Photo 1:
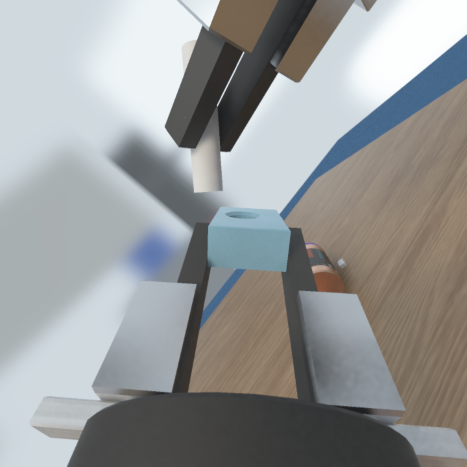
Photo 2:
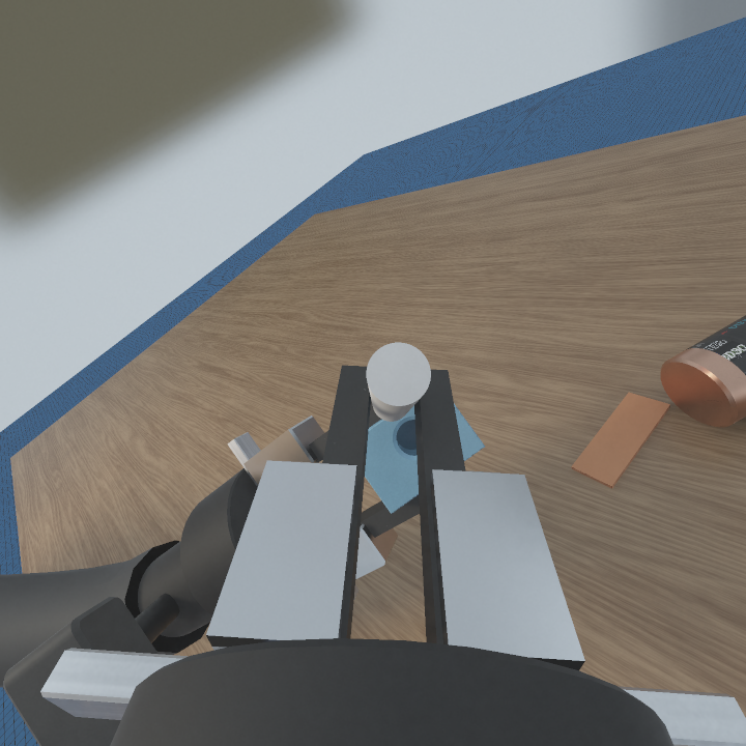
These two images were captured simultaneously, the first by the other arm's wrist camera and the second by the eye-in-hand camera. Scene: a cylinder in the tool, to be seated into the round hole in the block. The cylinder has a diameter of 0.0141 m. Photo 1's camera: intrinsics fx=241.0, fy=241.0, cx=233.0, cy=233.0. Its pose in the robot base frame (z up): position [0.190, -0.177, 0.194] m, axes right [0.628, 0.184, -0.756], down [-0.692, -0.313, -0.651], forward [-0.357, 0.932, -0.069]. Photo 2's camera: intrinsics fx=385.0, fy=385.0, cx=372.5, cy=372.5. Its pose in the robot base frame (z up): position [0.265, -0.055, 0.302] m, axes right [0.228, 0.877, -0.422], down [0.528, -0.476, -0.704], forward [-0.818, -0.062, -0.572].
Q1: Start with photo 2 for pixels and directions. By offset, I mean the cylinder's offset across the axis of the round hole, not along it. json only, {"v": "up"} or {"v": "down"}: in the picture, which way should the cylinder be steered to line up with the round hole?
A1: {"v": "down"}

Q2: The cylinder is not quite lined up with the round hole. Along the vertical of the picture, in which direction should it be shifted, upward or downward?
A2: Downward

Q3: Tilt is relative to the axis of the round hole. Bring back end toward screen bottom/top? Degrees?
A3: Toward screen bottom, 8.1°
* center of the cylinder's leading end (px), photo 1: [208, 191]
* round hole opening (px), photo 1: [243, 214]
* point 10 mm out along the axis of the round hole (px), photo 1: [244, 194]
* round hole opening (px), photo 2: [414, 438]
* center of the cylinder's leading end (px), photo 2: [391, 402]
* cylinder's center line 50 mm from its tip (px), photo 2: [396, 382]
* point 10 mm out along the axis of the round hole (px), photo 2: [416, 441]
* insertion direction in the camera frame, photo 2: [0.03, 0.04, 1.00]
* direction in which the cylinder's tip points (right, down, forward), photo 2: [0.02, 0.18, 0.98]
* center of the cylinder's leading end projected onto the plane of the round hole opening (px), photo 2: [390, 401]
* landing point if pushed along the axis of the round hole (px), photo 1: [208, 212]
